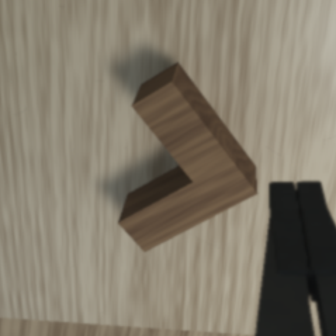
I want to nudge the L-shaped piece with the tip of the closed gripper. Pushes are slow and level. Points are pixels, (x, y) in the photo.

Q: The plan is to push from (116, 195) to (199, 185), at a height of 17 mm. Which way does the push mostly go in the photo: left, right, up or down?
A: right

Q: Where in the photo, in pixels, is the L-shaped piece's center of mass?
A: (187, 164)

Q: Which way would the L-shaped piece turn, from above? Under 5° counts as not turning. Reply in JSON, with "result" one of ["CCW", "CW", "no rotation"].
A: {"result": "CCW"}
